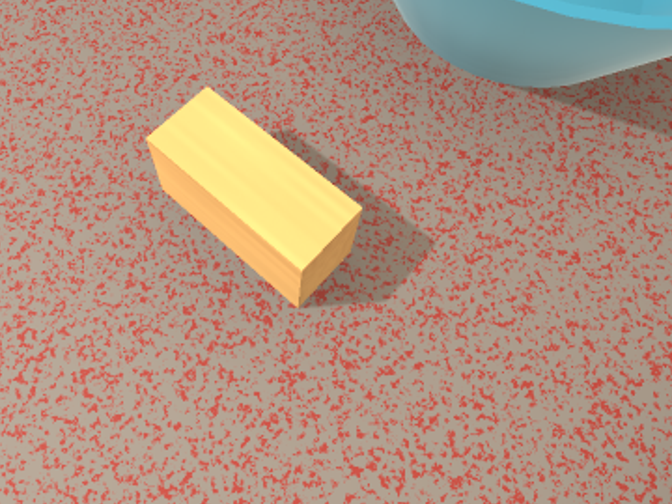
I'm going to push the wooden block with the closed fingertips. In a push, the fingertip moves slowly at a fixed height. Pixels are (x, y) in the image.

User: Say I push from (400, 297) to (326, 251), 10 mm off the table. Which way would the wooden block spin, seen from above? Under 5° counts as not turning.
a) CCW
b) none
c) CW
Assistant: b
